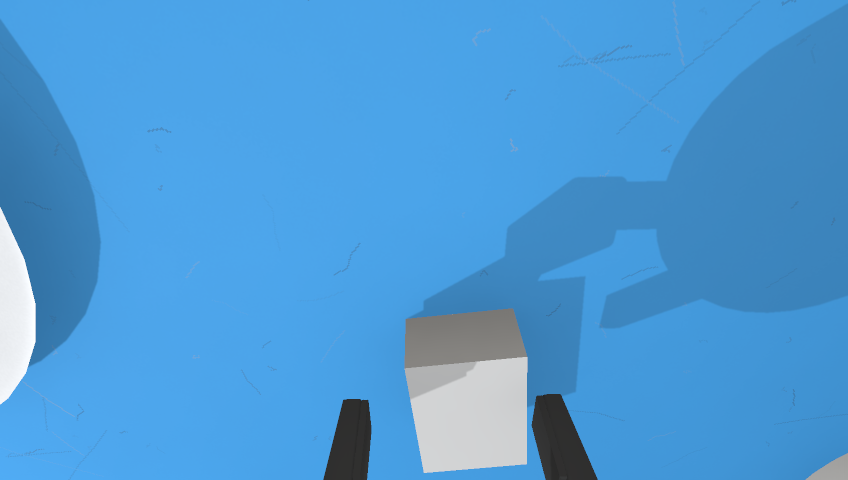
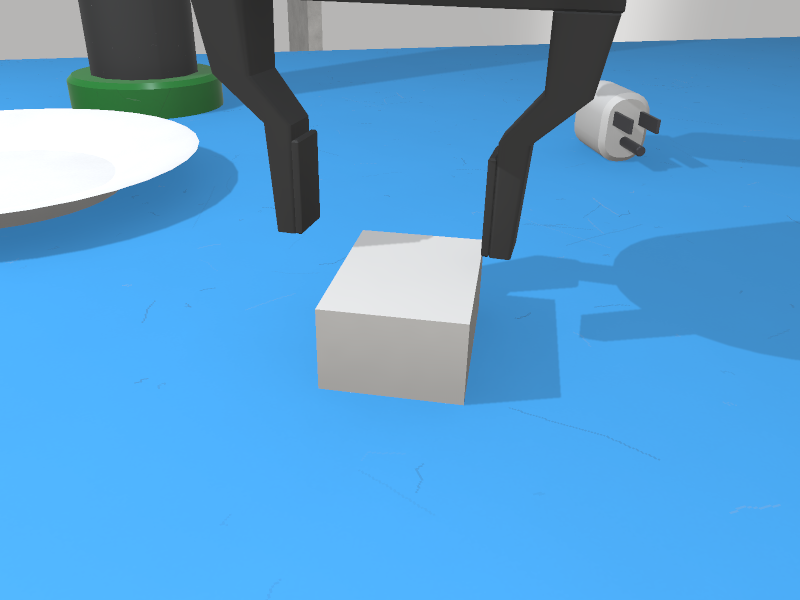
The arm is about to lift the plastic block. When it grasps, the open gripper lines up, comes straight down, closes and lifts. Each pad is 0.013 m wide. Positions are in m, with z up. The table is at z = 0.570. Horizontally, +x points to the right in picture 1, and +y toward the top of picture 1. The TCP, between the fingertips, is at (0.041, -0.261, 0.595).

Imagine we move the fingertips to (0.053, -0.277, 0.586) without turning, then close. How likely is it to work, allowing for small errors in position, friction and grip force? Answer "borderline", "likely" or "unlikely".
borderline

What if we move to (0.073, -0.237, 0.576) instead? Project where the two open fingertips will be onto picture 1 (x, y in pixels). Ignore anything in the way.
(478, 301) and (635, 297)

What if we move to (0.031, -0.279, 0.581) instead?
(345, 413) and (485, 409)

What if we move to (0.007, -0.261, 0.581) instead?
(262, 376) and (412, 372)
